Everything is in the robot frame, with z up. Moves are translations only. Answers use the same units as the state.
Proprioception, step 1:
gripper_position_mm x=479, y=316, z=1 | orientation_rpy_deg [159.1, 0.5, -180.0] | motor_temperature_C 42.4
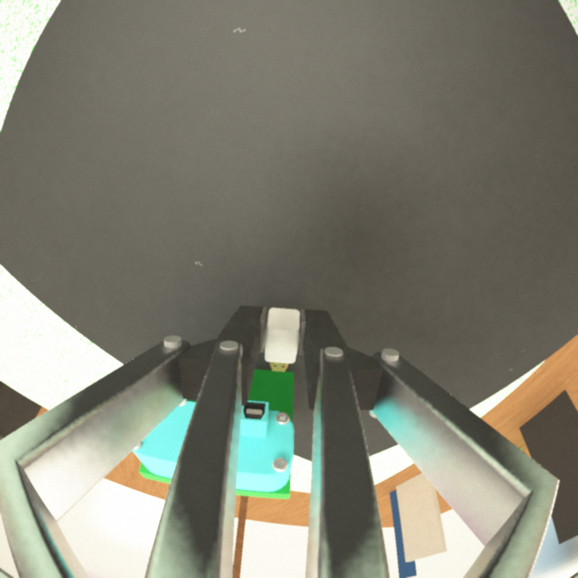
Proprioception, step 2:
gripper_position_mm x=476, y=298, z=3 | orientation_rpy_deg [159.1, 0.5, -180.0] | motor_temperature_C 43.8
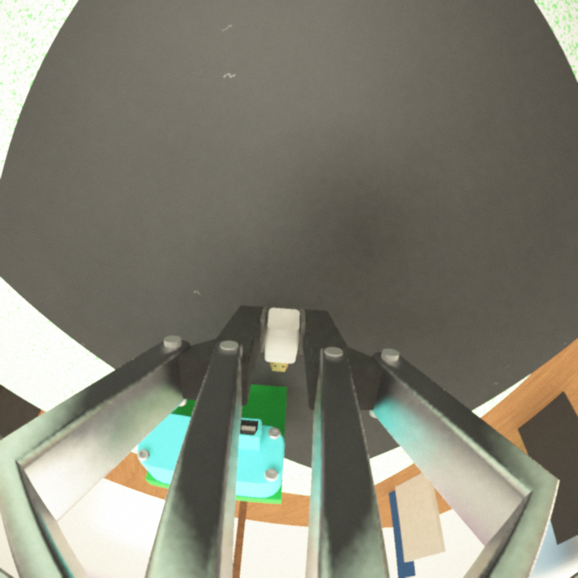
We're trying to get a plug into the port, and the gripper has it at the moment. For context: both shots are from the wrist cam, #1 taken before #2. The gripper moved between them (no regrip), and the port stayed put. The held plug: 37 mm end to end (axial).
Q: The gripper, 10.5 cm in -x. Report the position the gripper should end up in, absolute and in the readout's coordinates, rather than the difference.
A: x=371, y=298, z=3
